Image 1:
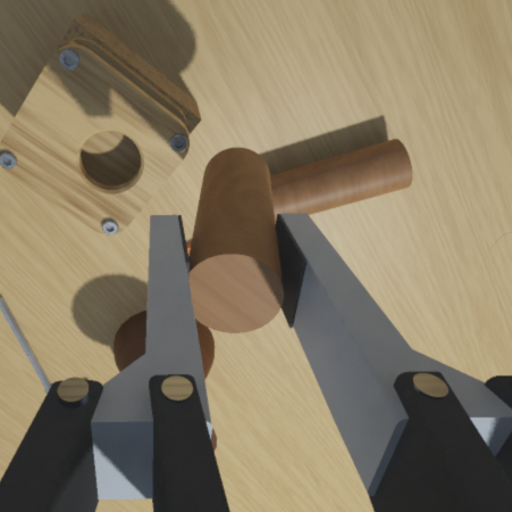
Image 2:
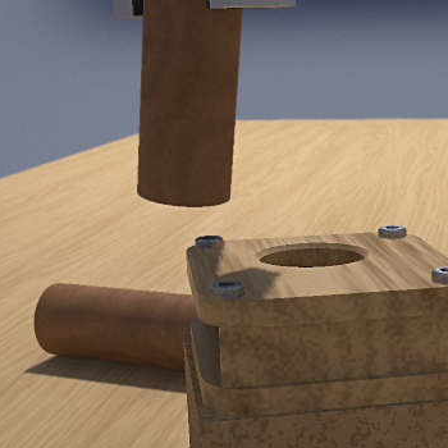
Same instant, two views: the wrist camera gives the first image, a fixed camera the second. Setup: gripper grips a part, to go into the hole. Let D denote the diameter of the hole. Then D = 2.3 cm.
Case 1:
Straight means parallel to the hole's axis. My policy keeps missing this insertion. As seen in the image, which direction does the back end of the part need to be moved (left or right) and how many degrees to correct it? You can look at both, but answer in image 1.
Right, 9 degrees
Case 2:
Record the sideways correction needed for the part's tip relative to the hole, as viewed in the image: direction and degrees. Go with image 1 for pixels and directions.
Left, 9°
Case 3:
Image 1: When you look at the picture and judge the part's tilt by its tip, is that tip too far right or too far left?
The tip is too far right.
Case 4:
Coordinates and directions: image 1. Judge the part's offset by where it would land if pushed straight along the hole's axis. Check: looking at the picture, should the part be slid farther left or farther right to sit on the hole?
Farther left
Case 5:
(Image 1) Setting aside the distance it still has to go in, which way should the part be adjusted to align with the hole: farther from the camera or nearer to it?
Nearer
